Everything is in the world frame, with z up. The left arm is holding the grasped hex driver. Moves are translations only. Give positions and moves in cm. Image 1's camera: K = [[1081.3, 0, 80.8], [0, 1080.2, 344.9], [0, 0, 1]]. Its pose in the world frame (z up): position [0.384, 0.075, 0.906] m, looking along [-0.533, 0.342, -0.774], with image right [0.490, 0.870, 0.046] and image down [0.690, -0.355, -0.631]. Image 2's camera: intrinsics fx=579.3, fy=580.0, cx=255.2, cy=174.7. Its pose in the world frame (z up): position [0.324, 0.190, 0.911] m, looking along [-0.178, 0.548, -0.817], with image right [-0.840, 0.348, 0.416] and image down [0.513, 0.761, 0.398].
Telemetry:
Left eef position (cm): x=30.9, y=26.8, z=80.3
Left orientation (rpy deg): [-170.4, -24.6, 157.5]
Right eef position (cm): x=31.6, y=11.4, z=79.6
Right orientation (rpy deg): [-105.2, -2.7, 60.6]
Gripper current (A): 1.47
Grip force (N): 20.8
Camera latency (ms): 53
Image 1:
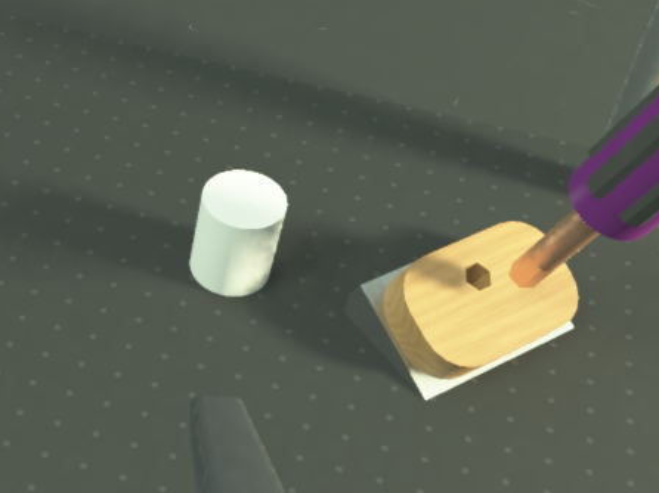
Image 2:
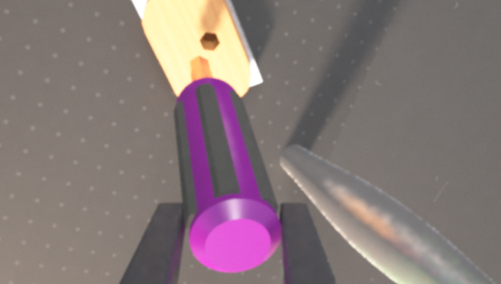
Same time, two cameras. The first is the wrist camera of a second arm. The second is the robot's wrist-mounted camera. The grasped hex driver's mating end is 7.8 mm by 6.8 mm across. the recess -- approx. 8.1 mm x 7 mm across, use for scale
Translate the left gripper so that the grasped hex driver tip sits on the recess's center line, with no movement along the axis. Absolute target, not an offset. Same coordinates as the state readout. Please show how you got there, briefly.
Now at x=30.9, y=26.8, z=80.3
Move by x=-0.5, y=-0.3, z=0.2
x: 30.9 - 0.5 = 30.4
y: 26.8 - 0.3 = 26.5
z: 80.3 + 0.2 = 80.5
Answer: x=30.4, y=26.5, z=80.5
